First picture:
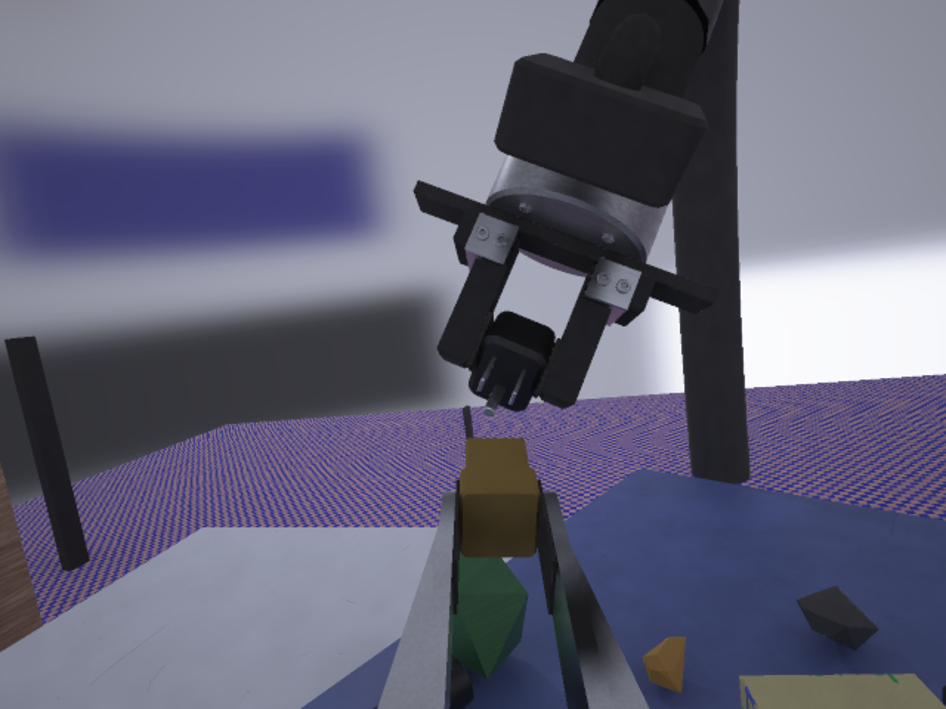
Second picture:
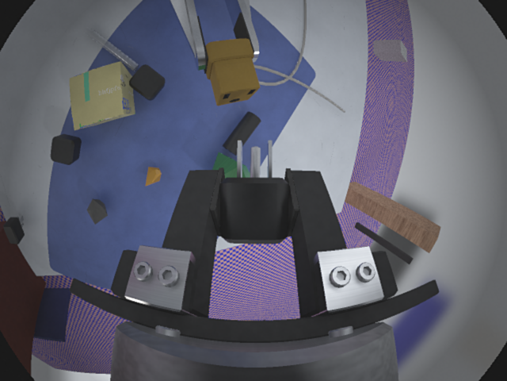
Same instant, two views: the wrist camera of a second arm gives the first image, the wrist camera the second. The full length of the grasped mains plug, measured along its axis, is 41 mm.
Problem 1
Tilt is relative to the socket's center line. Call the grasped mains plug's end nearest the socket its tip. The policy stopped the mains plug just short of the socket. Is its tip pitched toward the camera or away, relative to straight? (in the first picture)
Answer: Its tip is pitched away from the camera.

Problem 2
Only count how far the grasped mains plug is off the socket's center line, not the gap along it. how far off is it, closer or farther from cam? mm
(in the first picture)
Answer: closer, 9.3 mm

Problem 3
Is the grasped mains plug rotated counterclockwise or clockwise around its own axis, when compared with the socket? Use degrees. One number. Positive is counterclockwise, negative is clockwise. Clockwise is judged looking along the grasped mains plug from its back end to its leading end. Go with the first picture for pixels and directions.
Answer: 17

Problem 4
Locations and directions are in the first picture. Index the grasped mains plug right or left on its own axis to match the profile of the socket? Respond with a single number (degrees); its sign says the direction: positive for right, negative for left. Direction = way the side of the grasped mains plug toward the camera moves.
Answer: -17

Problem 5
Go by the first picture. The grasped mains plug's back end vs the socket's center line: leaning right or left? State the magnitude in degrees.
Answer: Right, 19 deg

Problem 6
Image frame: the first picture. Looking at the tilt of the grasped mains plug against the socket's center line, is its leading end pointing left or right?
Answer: Left
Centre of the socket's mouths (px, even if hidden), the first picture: (494, 464)
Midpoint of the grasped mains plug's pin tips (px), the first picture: (492, 402)
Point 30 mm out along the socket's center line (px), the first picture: (491, 418)
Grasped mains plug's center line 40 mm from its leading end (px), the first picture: (518, 347)
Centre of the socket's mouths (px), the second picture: (236, 97)
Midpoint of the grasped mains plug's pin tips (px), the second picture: (255, 144)
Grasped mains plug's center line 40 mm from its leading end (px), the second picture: (254, 231)
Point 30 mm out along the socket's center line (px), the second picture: (251, 152)
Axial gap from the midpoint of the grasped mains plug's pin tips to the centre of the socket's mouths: 26.1 mm
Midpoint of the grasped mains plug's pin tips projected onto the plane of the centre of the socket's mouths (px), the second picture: (241, 91)
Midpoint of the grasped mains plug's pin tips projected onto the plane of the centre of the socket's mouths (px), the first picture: (495, 440)

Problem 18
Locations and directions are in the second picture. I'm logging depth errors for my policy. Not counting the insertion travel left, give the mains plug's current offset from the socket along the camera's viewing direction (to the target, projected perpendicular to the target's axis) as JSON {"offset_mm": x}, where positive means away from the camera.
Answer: {"offset_mm": -8.9}

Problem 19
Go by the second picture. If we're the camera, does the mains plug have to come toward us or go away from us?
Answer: away from us
